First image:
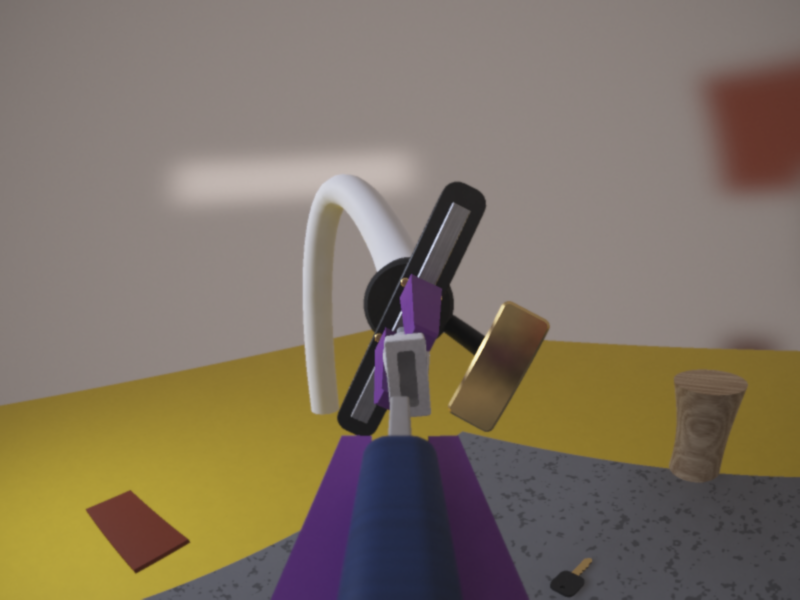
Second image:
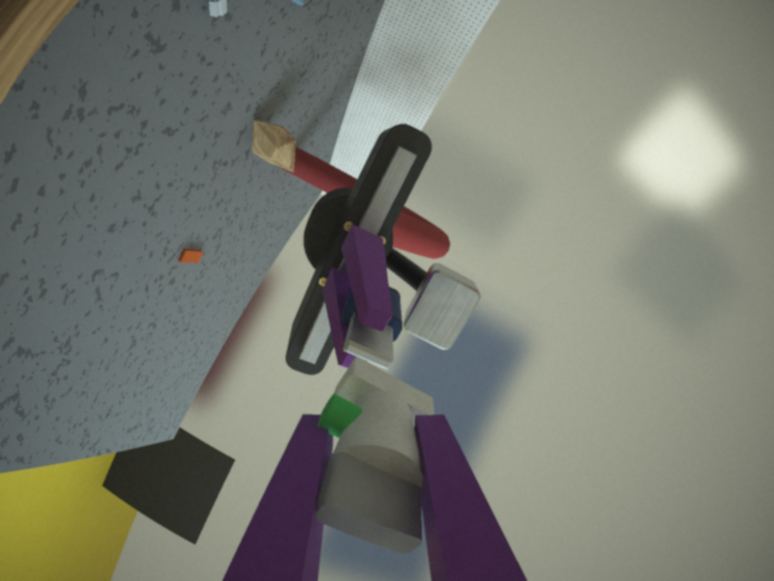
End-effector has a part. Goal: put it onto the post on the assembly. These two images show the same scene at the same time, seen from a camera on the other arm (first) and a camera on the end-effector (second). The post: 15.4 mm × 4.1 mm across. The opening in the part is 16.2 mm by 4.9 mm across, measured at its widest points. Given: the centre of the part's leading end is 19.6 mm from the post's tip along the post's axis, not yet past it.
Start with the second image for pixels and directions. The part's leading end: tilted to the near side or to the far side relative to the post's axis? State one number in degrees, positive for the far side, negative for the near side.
1
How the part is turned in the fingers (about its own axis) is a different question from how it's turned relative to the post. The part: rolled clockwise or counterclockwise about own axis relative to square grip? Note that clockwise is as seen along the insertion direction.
Clockwise
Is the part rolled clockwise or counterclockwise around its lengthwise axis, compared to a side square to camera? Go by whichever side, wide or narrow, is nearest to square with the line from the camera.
Clockwise
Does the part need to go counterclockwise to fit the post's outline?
Yes
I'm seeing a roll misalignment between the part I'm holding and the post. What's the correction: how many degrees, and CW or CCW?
5° CCW
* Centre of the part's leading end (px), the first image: [408, 379]
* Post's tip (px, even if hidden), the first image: [399, 425]
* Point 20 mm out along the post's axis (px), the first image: [399, 394]
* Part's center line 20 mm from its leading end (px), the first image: [406, 363]
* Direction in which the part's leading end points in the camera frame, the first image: [0.00, 0.06, -1.00]
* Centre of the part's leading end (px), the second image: [384, 393]
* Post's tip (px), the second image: [368, 356]
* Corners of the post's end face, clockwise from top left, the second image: [348, 343], [390, 362], [387, 368], [345, 350]
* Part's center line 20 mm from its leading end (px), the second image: [378, 444]
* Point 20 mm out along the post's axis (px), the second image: [364, 393]
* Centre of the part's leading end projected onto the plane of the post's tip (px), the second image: [385, 356]
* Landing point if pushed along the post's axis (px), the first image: [409, 407]
